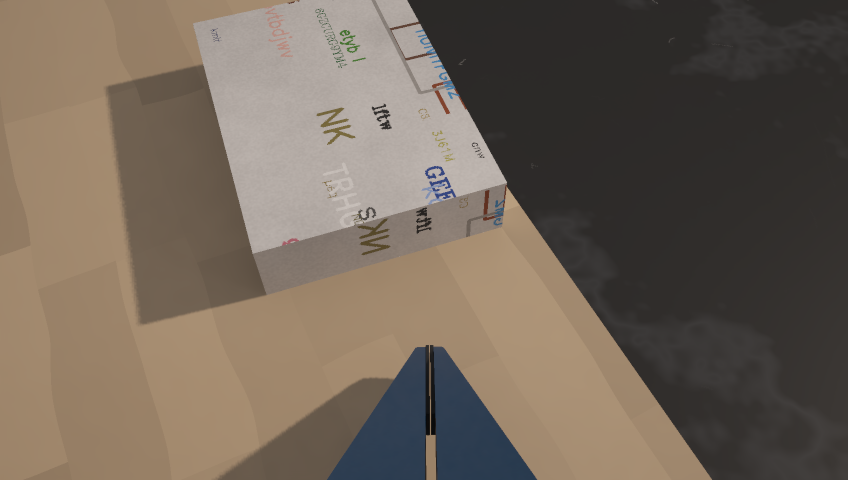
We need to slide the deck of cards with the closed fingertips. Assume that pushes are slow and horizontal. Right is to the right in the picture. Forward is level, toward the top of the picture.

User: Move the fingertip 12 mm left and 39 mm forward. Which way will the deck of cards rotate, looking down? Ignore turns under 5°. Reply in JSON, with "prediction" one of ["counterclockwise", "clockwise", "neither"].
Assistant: {"prediction": "neither"}
